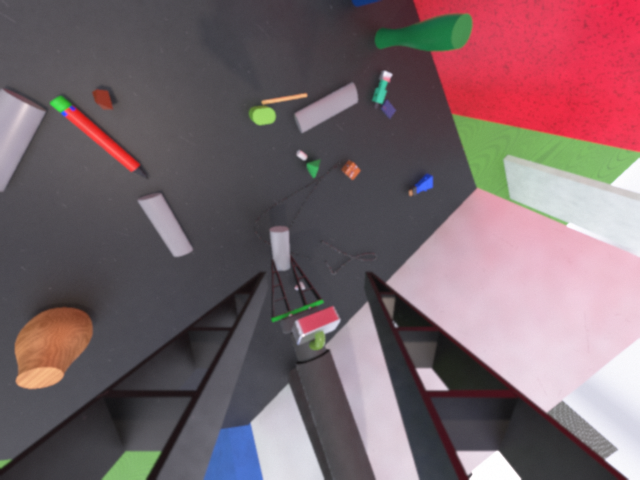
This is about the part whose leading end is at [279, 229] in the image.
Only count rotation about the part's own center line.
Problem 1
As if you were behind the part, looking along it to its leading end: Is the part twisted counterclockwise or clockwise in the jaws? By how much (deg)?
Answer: counterclockwise, 19°

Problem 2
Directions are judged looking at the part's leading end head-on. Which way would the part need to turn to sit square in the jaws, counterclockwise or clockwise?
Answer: counterclockwise

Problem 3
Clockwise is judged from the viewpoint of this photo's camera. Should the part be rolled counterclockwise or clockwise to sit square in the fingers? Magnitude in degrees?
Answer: counterclockwise, 19°

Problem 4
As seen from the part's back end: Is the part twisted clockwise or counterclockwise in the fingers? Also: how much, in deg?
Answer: counterclockwise, 19°
